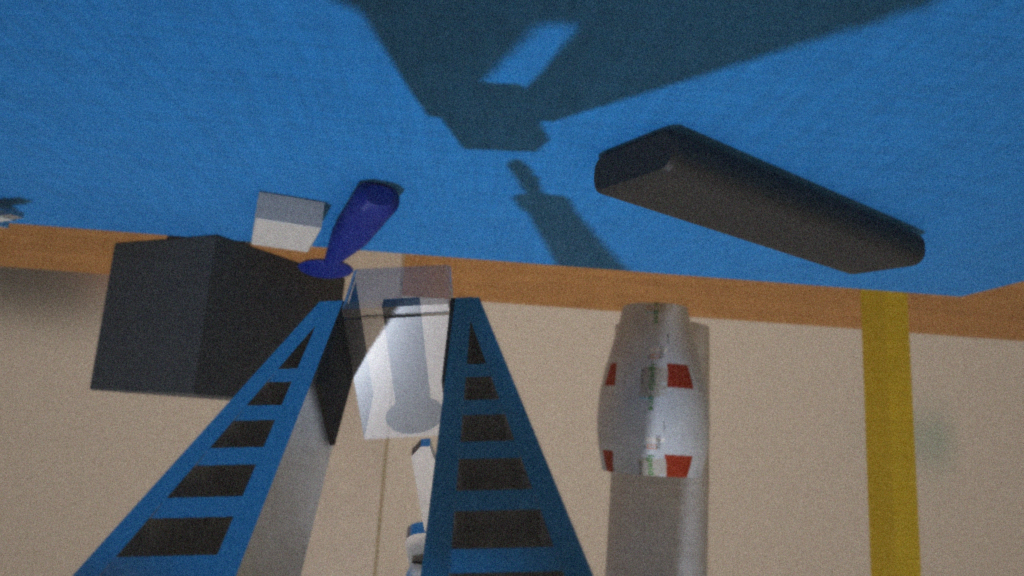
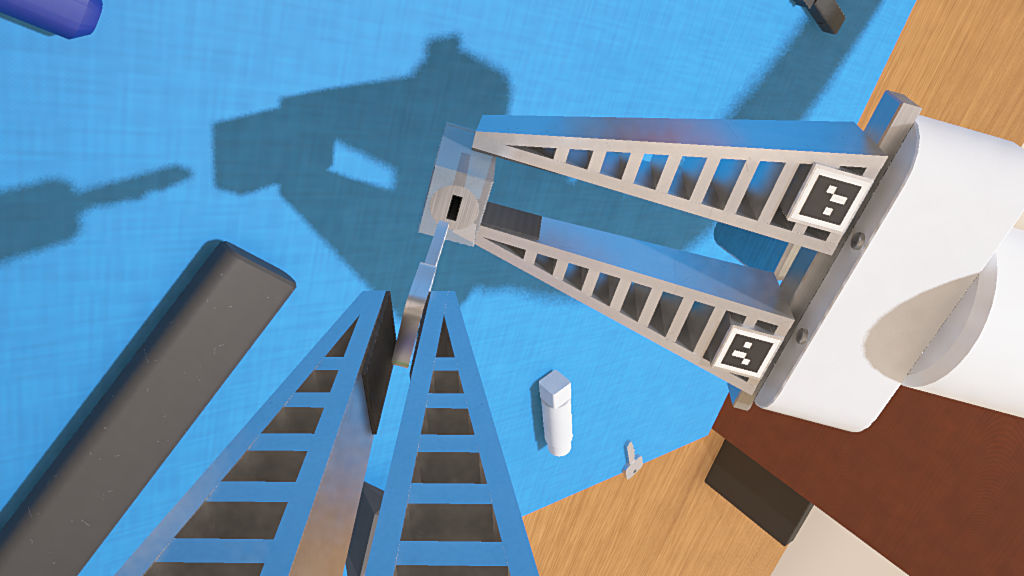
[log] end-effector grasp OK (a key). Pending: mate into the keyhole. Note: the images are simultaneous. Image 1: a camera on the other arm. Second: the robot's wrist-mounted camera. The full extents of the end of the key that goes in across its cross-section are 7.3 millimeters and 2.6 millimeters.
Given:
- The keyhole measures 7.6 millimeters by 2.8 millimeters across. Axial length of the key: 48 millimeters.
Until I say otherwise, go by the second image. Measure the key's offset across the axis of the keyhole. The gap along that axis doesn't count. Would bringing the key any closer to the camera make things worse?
No
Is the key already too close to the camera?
No
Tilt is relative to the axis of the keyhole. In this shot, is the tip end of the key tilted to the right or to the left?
It's tilted to the right.
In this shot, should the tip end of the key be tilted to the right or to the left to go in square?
It should be tilted to the left.
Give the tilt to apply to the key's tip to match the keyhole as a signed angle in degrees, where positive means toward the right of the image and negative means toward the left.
-3°
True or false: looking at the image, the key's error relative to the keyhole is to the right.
False
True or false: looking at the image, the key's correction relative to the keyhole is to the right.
True
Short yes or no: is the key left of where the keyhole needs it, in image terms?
Yes
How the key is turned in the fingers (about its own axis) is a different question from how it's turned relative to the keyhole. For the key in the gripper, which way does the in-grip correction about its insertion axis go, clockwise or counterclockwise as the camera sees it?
counterclockwise
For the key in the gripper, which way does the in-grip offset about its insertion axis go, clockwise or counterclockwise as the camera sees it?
clockwise
